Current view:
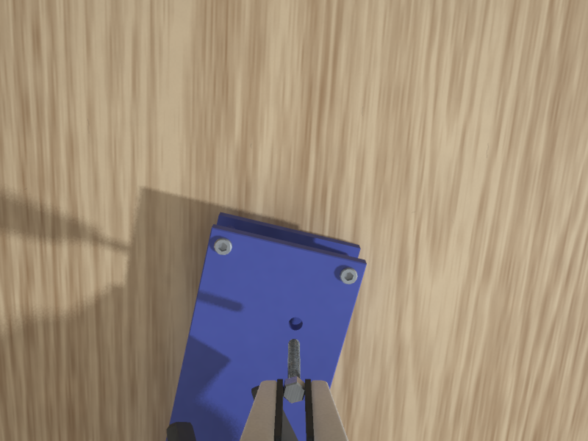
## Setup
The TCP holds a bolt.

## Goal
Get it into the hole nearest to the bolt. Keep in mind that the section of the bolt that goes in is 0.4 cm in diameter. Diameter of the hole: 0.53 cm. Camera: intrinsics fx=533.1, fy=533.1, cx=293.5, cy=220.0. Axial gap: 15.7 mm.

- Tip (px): [294, 343]
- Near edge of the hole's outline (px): [295, 317]
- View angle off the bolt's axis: 27°
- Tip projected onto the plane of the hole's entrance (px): [294, 323]

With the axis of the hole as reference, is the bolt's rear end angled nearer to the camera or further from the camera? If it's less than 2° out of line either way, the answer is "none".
none
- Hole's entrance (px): [295, 323]
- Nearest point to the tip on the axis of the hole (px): [295, 343]
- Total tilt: 0°
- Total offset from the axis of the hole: 0.6 mm
